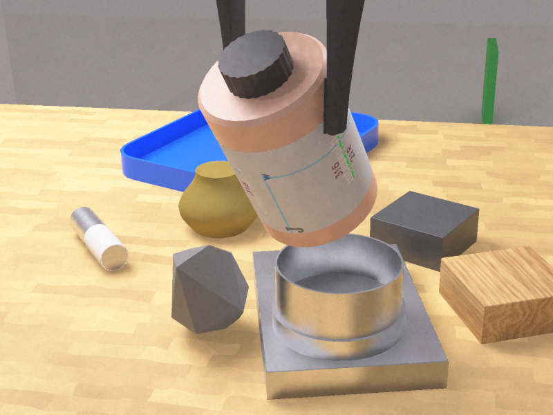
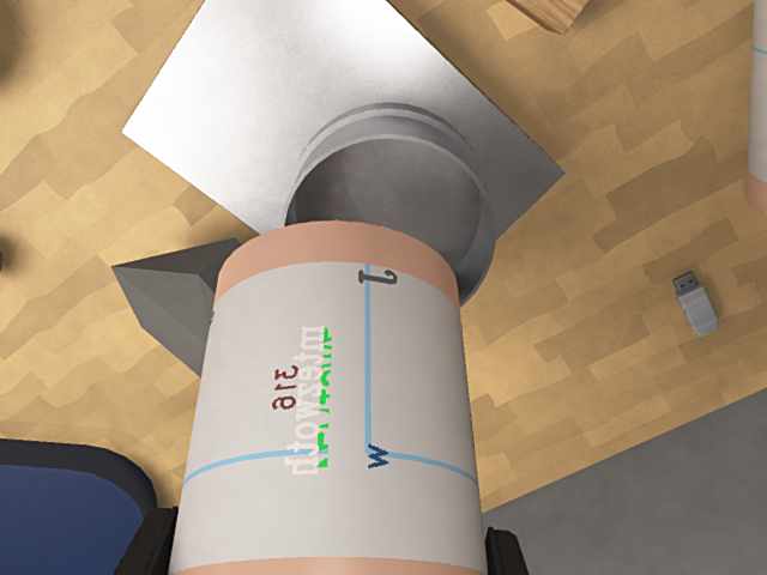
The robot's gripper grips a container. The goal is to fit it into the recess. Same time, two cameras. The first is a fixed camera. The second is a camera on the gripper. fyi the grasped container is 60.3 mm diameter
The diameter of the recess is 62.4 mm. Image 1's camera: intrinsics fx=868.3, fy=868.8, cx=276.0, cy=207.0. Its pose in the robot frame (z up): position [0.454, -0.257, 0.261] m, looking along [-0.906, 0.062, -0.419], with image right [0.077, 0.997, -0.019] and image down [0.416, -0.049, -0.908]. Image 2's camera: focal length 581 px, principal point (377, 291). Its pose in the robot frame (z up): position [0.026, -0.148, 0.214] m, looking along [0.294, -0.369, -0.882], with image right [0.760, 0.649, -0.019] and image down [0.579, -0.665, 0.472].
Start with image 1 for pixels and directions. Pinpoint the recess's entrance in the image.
(339, 261)
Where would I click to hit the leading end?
(319, 201)
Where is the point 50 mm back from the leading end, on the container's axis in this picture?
(286, 131)
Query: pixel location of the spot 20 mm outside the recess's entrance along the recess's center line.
(339, 225)
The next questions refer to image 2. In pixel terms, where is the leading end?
(339, 291)
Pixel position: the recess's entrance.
(387, 242)
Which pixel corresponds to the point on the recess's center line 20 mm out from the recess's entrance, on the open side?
(387, 272)
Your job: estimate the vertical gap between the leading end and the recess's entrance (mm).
29 mm
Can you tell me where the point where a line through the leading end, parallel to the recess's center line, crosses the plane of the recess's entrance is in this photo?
(346, 245)
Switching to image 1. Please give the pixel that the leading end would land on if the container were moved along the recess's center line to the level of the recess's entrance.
(319, 254)
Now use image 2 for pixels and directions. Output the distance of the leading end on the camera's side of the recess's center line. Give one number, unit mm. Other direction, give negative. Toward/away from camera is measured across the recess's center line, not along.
-2
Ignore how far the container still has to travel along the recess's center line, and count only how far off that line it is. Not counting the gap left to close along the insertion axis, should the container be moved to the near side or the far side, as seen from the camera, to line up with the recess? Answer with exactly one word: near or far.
near
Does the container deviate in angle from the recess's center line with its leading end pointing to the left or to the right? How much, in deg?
Left, 4°
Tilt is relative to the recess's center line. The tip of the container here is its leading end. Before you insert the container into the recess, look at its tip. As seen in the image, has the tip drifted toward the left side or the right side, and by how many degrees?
The left side, 4 degrees
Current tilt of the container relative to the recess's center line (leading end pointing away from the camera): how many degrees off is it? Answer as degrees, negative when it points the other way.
-28
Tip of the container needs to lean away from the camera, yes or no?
Yes
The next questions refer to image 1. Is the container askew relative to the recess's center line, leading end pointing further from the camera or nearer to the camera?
Further
